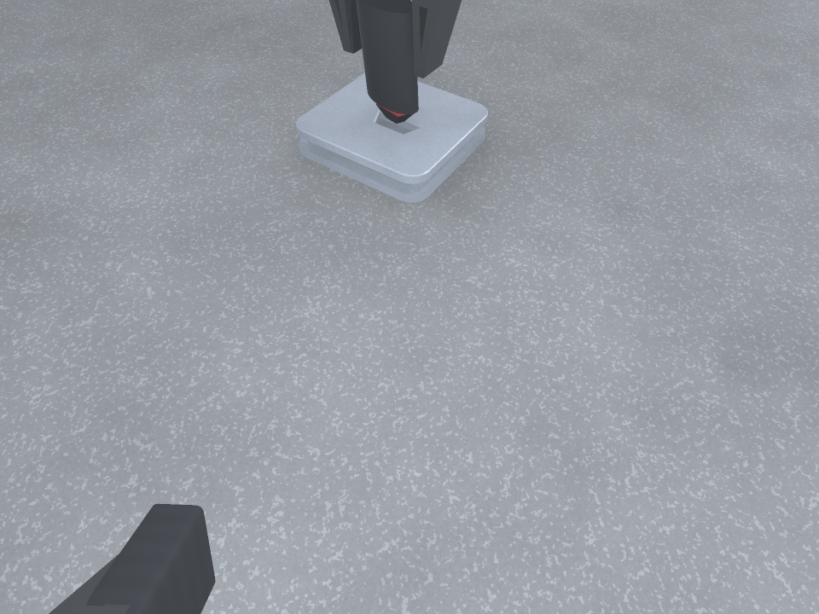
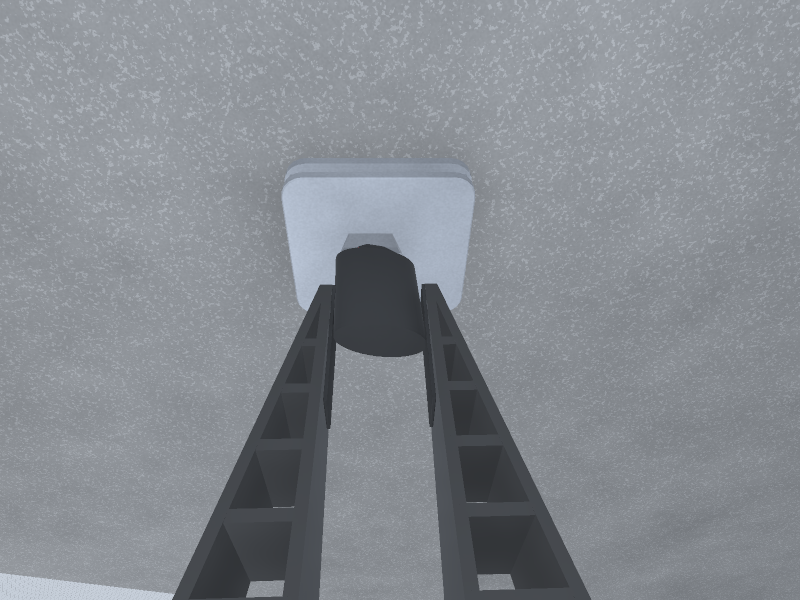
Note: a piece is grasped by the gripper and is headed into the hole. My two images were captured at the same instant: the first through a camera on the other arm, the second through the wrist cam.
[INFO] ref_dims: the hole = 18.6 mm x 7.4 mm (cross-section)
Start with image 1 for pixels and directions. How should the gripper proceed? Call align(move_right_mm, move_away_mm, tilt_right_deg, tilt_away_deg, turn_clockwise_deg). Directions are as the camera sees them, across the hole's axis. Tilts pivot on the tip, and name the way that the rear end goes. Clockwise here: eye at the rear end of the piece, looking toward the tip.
align(0.2, -1.8, 4, 2, -13)
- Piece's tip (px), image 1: (394, 119)
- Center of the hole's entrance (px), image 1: (394, 122)
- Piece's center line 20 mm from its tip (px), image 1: (389, 67)
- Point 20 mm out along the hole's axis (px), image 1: (394, 69)
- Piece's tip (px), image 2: (374, 248)
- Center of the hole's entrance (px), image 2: (370, 244)
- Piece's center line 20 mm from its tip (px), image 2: (377, 288)
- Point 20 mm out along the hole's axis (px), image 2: (370, 288)
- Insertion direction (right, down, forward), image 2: [-0.03, -0.69, 0.72]
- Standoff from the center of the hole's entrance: 0.3 mm
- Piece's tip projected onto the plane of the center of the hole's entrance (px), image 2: (374, 248)
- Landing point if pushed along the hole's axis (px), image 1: (394, 119)
